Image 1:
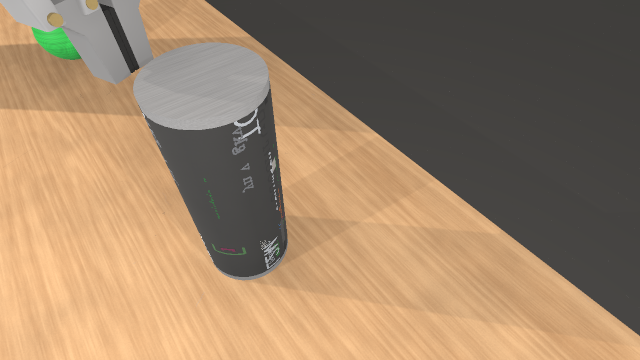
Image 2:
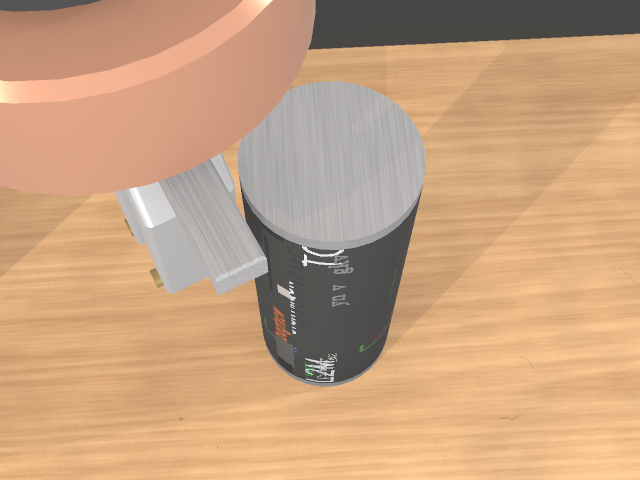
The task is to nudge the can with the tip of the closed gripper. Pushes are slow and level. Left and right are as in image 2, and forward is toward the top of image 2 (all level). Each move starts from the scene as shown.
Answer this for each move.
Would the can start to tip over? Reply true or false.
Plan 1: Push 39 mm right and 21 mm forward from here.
true
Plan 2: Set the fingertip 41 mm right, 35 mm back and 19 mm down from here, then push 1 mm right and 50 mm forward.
true
